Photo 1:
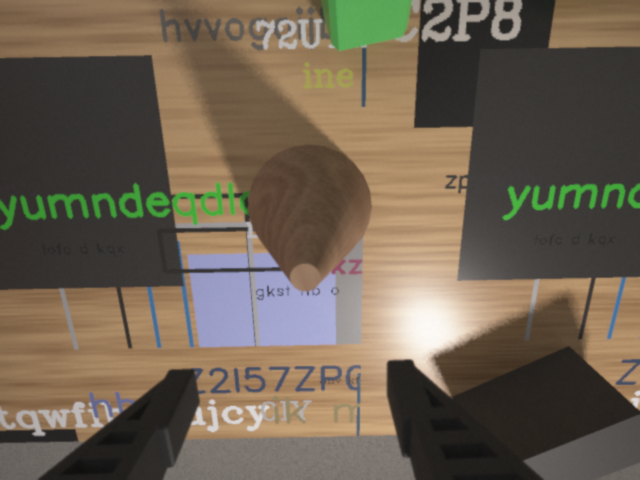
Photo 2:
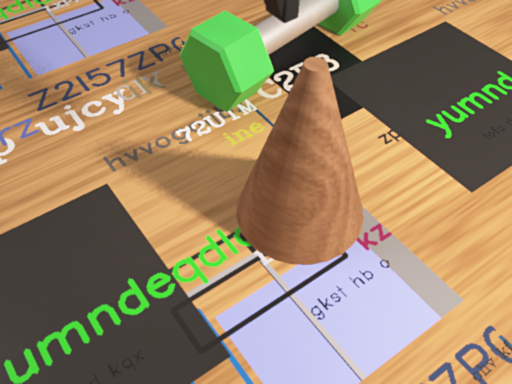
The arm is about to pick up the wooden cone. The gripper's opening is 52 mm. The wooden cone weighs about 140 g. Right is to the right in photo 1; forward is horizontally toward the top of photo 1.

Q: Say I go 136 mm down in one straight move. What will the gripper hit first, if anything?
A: The wooden cone
